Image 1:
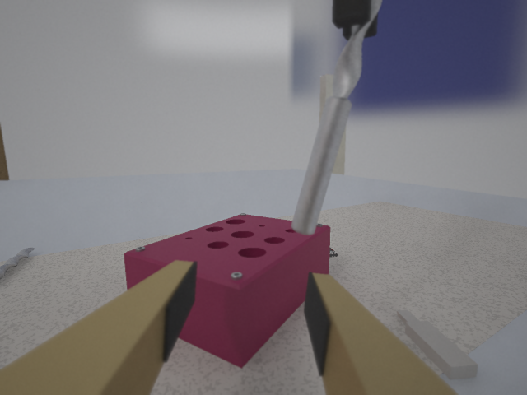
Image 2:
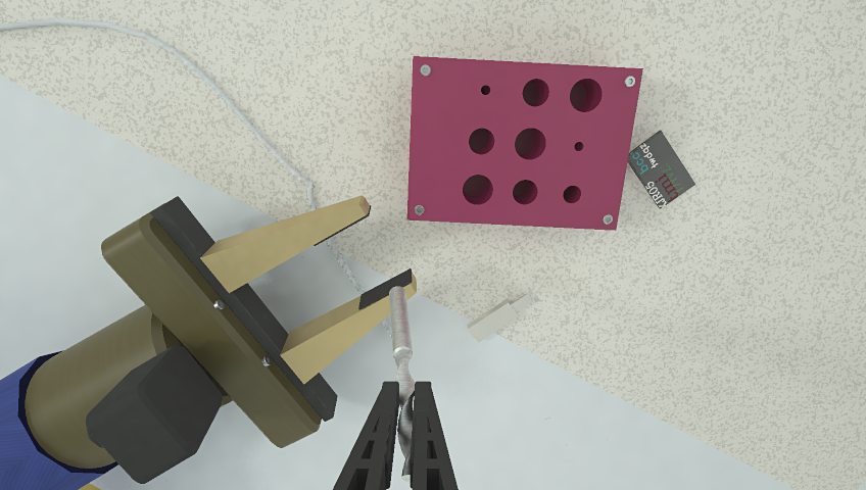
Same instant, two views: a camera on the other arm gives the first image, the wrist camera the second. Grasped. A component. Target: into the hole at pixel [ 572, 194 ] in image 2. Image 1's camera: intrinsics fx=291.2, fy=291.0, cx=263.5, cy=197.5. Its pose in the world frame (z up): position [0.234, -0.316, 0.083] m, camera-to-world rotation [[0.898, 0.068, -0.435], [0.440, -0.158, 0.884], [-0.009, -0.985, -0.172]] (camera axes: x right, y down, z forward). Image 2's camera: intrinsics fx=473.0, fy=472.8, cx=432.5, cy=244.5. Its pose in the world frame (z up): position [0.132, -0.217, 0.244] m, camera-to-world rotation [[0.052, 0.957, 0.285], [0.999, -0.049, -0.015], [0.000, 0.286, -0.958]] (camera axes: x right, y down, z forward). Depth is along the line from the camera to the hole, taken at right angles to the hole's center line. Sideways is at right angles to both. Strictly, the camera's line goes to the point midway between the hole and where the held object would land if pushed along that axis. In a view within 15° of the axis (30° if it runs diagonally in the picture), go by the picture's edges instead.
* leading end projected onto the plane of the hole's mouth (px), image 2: (401, 272)
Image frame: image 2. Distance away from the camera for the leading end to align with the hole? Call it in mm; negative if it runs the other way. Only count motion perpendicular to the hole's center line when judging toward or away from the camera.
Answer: -4
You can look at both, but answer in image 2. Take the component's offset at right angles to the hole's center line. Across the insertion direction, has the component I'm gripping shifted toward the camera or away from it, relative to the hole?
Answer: It has shifted away from the camera.
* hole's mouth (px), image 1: (292, 230)
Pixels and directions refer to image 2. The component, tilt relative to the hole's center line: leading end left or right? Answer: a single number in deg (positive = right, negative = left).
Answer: -1
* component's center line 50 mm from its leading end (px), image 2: (405, 379)
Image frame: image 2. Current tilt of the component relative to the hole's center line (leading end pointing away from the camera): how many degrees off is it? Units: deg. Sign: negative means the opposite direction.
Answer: -15
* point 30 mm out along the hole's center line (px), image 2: (594, 208)
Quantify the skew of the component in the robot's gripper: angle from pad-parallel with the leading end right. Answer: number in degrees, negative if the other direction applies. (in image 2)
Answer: -7
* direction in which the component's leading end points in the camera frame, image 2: [-0.11, -0.49, 0.86]
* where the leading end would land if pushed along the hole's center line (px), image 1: (301, 308)
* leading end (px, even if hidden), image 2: (397, 292)
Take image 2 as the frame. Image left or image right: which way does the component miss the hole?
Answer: Image left
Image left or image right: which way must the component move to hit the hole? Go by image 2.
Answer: Image right
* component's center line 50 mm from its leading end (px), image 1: (352, 55)
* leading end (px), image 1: (302, 231)
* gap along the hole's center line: 25 mm
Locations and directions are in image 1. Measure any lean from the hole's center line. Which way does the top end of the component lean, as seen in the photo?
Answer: Right
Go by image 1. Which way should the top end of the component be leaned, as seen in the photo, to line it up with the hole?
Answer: Left
